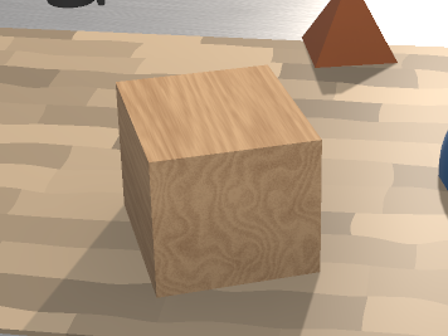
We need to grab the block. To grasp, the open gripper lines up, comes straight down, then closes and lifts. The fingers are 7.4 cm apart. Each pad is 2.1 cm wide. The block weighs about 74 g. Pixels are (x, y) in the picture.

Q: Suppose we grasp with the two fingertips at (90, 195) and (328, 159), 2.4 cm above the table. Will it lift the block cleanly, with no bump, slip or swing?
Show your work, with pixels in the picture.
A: Way in: clear.
The fingers overlap it by 2.0 cm from their tips.
Width at the pads: 4.9 cm
Once gripped, the pads press on it head-on.
Weight: about 74 g
Center of mass: (215, 174), 0.5 cm horizontally from the middle of where it's gripped
The pads can hold that.
Answer: Yes
